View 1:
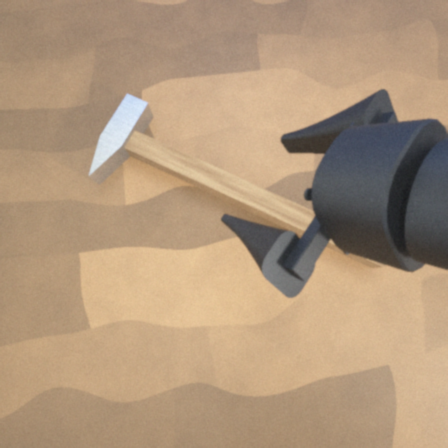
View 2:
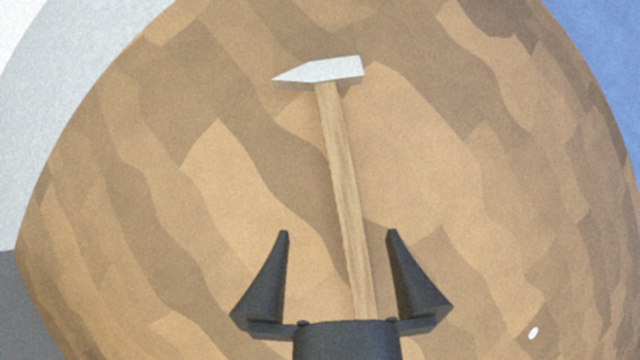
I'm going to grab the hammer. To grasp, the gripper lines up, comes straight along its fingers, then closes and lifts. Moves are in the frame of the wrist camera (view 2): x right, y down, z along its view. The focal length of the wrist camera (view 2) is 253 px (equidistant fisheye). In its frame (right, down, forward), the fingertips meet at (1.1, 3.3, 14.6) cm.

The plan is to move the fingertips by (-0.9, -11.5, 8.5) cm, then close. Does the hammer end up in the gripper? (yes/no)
yes

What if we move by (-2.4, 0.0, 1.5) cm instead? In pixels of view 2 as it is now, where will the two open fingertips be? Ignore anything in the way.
(256, 230) and (344, 231)

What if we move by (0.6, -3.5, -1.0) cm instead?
(297, 177) and (402, 176)
